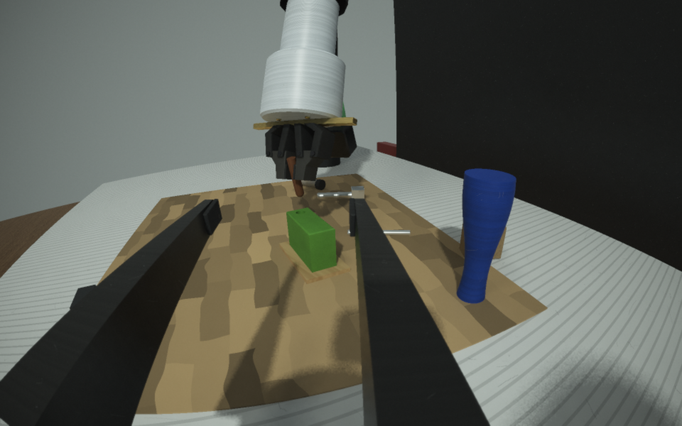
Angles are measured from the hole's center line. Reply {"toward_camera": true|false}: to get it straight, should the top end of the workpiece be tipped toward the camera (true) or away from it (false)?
{"toward_camera": false}
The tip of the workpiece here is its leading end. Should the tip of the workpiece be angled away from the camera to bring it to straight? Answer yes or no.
no
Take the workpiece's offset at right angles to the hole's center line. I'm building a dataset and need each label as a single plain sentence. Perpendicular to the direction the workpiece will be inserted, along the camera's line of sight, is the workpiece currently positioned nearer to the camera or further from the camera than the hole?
It is positioned further from the camera.
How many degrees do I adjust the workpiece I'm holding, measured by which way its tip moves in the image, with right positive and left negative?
-9°
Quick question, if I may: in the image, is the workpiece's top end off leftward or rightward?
It is off 9° leftward.
